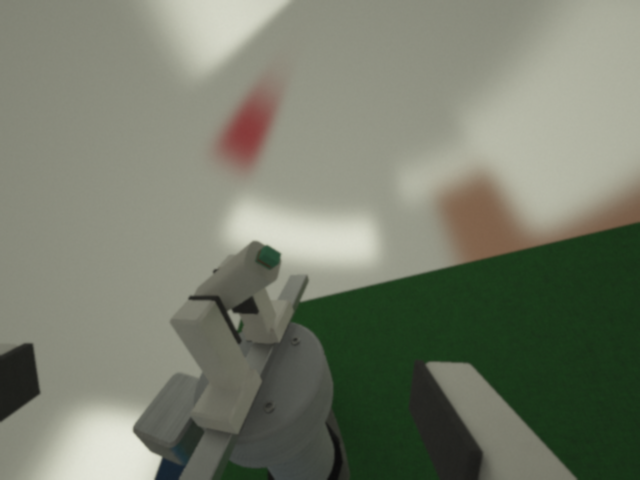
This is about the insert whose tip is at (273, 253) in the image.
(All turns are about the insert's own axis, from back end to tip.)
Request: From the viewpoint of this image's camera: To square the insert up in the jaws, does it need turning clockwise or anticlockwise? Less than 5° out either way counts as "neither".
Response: clockwise
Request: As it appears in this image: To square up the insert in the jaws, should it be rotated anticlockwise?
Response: no
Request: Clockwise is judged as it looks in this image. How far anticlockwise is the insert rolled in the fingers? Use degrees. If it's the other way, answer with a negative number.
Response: 17
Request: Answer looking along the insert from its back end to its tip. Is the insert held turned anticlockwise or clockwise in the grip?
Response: clockwise
